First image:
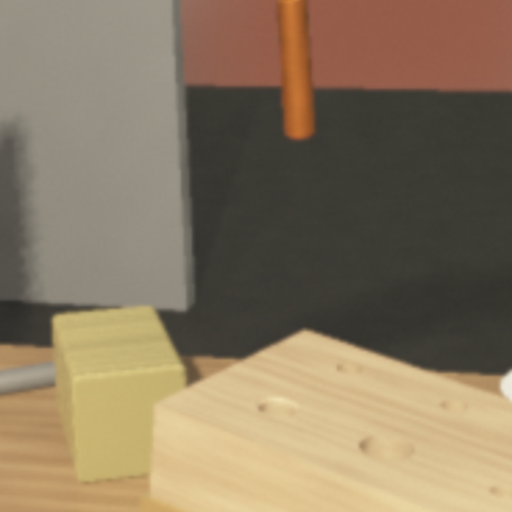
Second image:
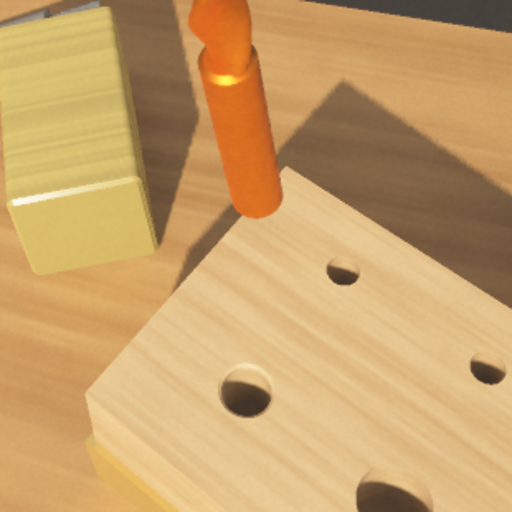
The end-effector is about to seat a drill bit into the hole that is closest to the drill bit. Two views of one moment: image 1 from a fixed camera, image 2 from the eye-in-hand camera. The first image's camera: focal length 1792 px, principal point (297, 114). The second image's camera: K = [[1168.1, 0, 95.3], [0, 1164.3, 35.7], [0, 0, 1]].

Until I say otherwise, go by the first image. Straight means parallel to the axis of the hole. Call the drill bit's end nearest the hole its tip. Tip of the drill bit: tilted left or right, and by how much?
Right by 8°
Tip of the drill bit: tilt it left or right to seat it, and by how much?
Left by 8°
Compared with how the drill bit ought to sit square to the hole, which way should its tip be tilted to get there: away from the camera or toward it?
Toward it
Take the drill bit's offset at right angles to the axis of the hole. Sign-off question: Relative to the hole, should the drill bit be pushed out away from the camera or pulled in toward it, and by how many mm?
Out away from the camera, 0.8 mm
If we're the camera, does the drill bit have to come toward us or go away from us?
away from us
